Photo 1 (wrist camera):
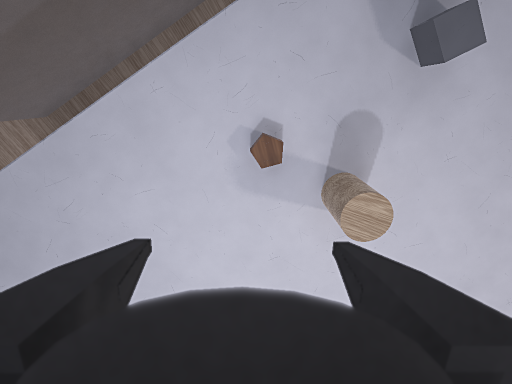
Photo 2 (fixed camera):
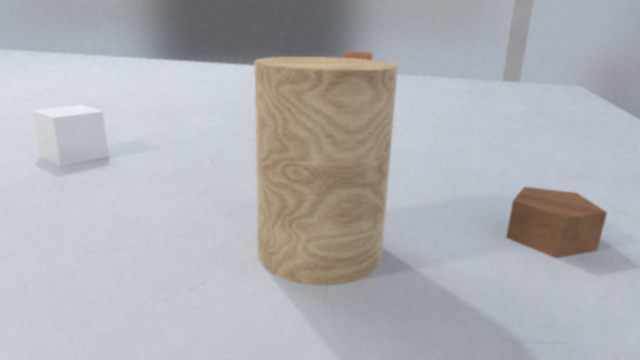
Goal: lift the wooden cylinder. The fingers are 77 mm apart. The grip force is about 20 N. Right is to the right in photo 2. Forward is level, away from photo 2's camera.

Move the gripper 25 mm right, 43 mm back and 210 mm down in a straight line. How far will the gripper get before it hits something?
All the way
